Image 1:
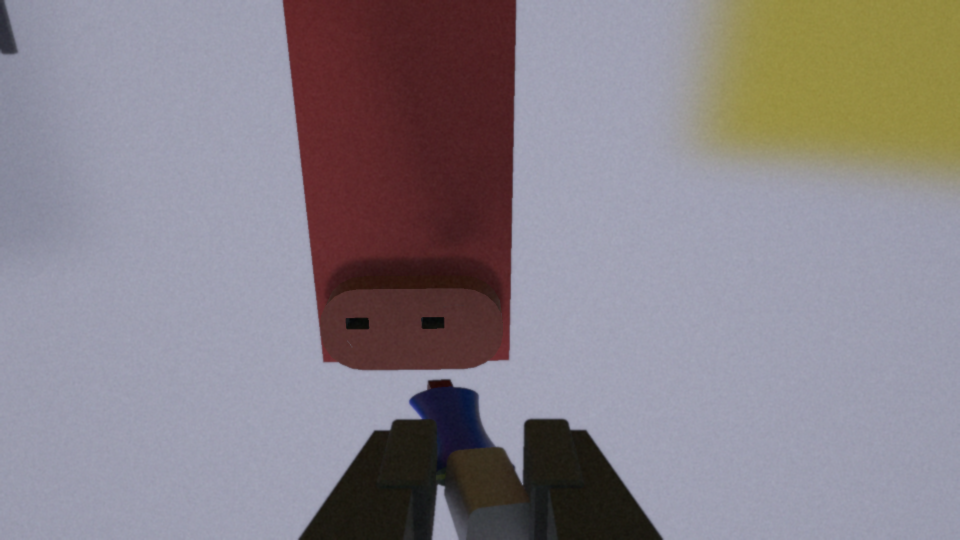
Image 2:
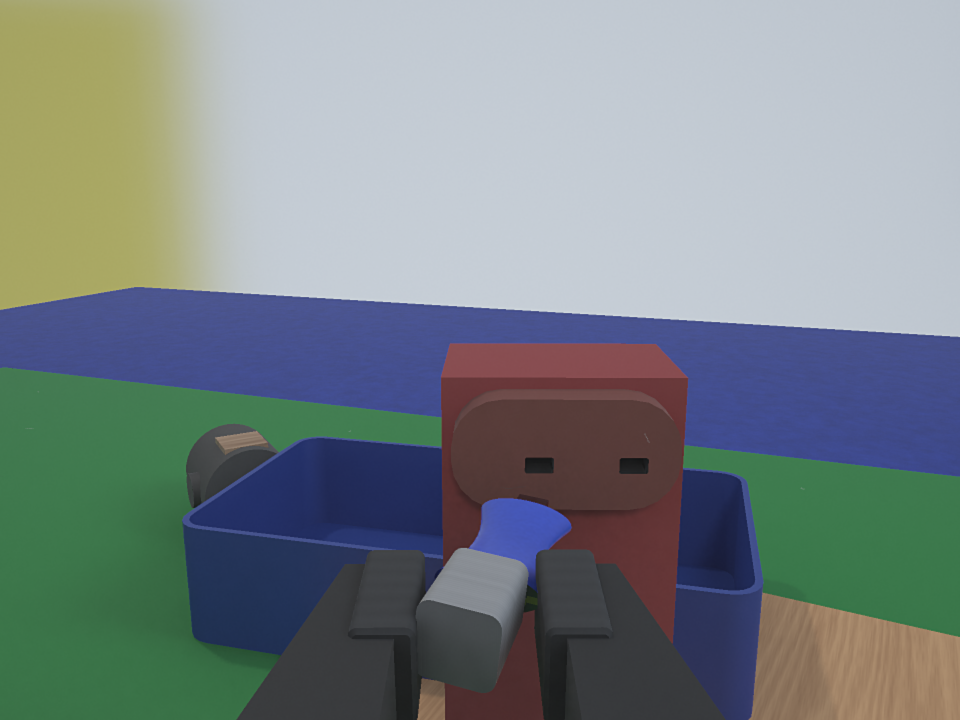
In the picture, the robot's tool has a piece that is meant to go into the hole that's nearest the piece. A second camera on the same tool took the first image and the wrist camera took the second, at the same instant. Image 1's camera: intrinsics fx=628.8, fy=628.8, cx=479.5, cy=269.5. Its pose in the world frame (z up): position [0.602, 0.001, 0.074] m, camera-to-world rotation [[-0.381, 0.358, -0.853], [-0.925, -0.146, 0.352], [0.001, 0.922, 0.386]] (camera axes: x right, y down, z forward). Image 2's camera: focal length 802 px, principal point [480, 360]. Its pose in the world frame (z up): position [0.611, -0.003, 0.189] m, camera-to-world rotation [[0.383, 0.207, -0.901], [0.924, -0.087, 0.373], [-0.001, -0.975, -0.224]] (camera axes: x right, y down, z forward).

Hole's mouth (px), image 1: [432, 322]
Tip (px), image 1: [438, 384]
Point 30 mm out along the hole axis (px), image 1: [424, 400]
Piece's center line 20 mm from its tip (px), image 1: [464, 448]
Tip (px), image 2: [533, 503]
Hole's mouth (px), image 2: [539, 465]
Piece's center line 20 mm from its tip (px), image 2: [500, 564]
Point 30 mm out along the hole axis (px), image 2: [550, 540]
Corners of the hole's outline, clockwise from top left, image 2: [524, 457], [553, 457], [553, 473], [524, 473]
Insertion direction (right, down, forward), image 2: [0.02, -0.22, 0.97]
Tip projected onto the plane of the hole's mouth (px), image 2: [527, 454]
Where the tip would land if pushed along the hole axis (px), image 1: [442, 330]
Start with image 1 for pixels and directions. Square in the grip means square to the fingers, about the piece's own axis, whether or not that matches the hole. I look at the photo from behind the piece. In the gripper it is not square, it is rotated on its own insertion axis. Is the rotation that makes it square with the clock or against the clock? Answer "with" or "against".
against
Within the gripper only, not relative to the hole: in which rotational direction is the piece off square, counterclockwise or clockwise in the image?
Clockwise
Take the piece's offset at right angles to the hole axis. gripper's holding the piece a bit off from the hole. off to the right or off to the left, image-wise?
to the right
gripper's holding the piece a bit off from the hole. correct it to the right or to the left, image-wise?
to the left
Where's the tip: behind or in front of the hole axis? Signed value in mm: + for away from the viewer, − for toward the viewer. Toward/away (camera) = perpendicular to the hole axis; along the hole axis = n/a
1.8
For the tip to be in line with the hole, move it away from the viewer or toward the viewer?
Toward
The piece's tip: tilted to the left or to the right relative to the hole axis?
Left
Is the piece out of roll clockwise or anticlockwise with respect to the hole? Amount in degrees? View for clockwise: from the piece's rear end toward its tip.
Clockwise, 6 degrees
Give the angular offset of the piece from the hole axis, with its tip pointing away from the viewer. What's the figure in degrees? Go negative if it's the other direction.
2
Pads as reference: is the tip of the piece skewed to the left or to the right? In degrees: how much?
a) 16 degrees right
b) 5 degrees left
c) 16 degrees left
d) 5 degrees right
c
